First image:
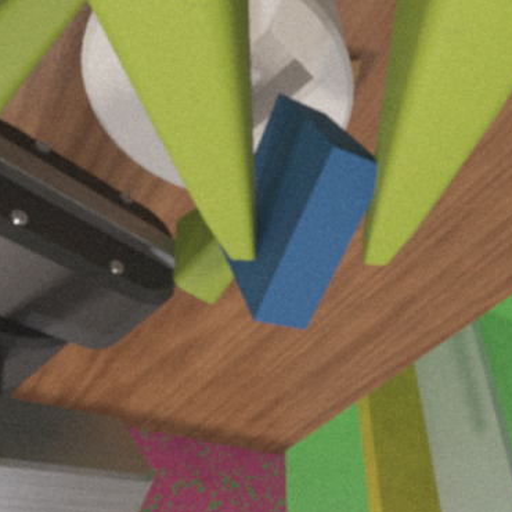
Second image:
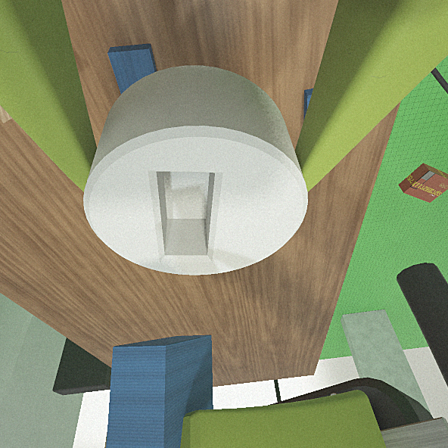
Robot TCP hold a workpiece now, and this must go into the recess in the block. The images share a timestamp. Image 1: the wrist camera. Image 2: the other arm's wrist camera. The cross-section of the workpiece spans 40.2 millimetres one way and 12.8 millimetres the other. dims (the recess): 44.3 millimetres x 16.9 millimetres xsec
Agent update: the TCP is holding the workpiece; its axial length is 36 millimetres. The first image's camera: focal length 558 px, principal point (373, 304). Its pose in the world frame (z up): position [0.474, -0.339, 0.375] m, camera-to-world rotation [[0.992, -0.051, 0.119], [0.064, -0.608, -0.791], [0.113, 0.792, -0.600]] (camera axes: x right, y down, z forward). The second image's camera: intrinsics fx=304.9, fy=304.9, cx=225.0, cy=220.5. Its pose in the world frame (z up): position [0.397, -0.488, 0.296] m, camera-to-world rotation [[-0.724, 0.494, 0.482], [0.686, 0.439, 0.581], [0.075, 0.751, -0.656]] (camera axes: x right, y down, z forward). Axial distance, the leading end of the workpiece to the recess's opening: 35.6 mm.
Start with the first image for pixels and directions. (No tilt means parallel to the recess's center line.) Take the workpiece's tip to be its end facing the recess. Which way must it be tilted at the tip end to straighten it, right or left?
right
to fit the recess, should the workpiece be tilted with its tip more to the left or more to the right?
right
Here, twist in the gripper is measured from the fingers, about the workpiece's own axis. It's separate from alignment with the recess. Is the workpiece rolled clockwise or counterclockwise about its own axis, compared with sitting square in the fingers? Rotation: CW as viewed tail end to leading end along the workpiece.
clockwise
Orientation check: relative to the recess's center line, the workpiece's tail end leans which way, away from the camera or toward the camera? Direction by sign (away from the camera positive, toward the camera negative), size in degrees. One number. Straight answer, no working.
-16
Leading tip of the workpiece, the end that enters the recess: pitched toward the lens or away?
Away
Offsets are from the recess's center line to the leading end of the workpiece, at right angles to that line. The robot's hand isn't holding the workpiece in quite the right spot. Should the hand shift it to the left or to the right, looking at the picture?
It should shift it to the left.
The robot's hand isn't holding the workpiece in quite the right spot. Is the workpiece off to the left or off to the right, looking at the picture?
It's off to the right.
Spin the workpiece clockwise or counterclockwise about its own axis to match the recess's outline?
clockwise
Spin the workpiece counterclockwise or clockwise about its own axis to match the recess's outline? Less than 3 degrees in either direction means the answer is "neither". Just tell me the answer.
clockwise
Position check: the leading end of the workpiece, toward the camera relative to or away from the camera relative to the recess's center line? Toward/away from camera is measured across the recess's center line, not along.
toward
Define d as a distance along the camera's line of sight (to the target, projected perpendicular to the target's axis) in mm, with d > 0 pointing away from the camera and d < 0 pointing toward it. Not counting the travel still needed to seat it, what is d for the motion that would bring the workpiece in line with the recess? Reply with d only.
3.1
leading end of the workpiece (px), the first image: (270, 179)
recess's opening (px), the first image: (239, 109)
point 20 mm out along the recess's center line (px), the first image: (238, 150)
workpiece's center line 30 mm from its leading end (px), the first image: (309, 234)
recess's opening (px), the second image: (186, 224)
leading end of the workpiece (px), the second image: (172, 339)
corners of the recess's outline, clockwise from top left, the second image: (155, 176), (215, 177), (207, 259), (164, 259)
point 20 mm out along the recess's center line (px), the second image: (185, 277)
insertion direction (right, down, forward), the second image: [-0.07, -0.78, 0.63]
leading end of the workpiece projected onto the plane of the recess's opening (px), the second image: (176, 238)
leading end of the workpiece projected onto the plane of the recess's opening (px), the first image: (266, 100)
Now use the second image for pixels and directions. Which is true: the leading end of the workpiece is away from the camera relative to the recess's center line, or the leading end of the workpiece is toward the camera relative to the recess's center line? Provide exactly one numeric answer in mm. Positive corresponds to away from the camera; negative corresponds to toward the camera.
+7.9
